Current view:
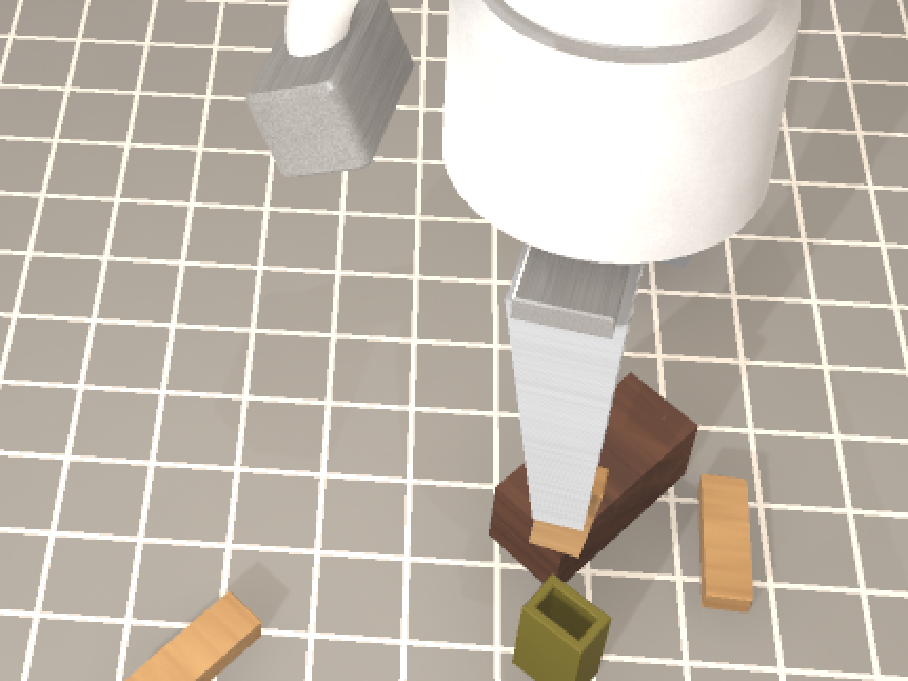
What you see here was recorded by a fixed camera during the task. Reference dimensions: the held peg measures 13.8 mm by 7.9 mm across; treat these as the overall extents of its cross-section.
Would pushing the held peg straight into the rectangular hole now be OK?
Not yet. Tilt the held peg's top 3.6° left and 8.4° farther from the camera, pivoting on its leading end. Roll it 24.4° clockwise, as seen from its top. Shift the held peg 6.7 mm right and 8.1 mm closer to the camera. Then guide it straight in.
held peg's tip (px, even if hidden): (556, 537)
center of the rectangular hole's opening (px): (566, 612)
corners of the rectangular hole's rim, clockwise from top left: (554, 585), (597, 617), (579, 639), (536, 606)
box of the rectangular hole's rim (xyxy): [536, 585, 597, 639]
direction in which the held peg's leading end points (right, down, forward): [-0.01, 0.60, 0.80]
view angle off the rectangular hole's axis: 29.6°
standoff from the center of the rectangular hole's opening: 22.8 mm
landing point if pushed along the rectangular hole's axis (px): (548, 580)
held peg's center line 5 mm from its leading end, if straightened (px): (558, 527)
